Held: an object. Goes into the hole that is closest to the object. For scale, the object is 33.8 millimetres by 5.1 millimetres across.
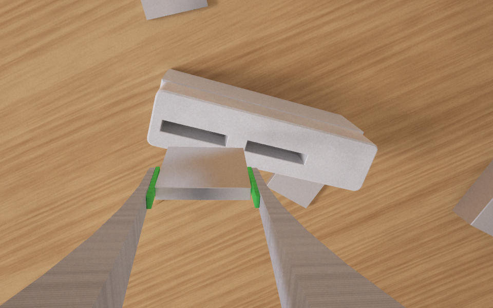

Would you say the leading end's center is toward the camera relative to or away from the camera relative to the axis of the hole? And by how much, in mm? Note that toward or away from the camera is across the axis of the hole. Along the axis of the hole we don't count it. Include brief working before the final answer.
Leading end at (206,152), hole at (194,133)
Gap along the axis ≈ 25.3 mm
Pushed straight in, it lands at (206,134)
Its miss has a component of 0.3 px away from the camera
Scale that way ≈ 1.82 px/mm
Offset = 0.3 / 1.82 = 0.2 mm
Final answer: 0.2 mm away
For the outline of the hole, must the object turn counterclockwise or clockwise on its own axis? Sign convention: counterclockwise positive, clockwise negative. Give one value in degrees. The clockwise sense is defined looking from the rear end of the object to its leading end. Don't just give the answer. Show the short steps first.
Across its leading end, its midline runs from (168,151) to (242,152)
Matched to the hole, that would run from (169,143) to (241,160)
So it's rolled about 13° counterclockwise
Final answer: -13
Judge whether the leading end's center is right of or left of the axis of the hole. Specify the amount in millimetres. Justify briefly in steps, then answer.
Leading end at (206,152), hole at (194,133)
Gap along the axis ≈ 25.3 mm
Pushed straight in, it lands at (206,134)
Its miss has a component of 11.3 px right
Scale that way ≈ 1.93 px/mm
Offset = 11.3 / 1.93 = 5.9 mm
Final answer: 5.9 mm right
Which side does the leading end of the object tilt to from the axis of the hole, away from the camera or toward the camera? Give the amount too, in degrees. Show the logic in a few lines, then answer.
Leading end at (206,152)
30 mm back along its center line: (204,182)
If it were straight, that would be at (205,181)
The difference has a component of 1.7 px away from the camera
At about 2.39 px/mm, that's 1.7 / 2.39 = 0.7 mm
Its rear end leans asin(0.7 / 30) = 1° that way, so its leading end points toward the camera
Final answer: 1° toward
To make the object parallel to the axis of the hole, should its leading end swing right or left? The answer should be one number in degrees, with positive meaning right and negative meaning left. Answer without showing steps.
-1
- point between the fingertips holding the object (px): (204,171)
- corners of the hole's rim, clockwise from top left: (162,120), (228,135), (225,146), (160,131)
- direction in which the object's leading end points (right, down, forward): [-0.08, -0.39, 0.92]
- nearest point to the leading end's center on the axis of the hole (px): (193,151)
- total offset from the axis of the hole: 5.9 mm
